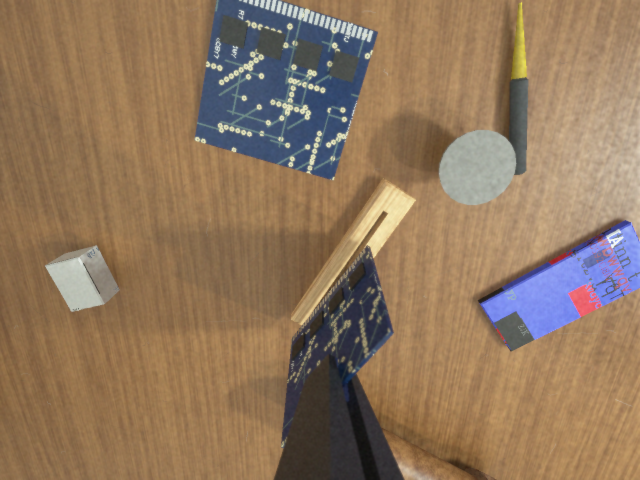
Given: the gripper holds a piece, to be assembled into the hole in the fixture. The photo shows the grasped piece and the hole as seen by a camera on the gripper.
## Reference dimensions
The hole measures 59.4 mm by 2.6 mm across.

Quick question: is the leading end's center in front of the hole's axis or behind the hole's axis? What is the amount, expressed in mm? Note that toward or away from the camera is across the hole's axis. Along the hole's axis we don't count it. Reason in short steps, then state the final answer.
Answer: Leading end at [328, 294], hole at [346, 267]
Gap along the axis ≈ 2.7 mm
Pushed straight in, it lands at [328, 291]
Its miss has a component of 24.0 px away from the viewer
Scale that way ≈ 2.01 px/mm
Offset = 24.0 / 2.01 = 11.9 mm
=> 11.9 mm behind
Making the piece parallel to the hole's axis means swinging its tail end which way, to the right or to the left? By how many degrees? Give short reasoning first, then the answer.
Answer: Leading end at [328, 294]
30 mm back along its center line: [330, 338]
If it were straight, that would be at [328, 334]
The difference has a component of 2.1 px to the right
At about 2.69 px/mm, that's 2.1 / 2.69 = 0.8 mm
Its tail end leans asin(0.8 / 30) = 2° that way, so its leading end points to the left
=> 2° left
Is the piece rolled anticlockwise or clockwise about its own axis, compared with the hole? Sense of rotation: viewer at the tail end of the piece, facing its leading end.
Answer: Clockwise
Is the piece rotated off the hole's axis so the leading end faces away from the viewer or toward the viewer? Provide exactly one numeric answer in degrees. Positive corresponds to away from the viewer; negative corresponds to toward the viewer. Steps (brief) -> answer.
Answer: If it were straight, the piece would be seen about 29° from end-on
It's seen about 33° from end-on
Its tail end leans 33 - 29 = 4° away from the viewer, so its leading end points toward the viewer
=> -4
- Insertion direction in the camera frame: [0.03, -0.36, 0.93]
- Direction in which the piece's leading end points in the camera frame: [0.00, -0.42, 0.91]
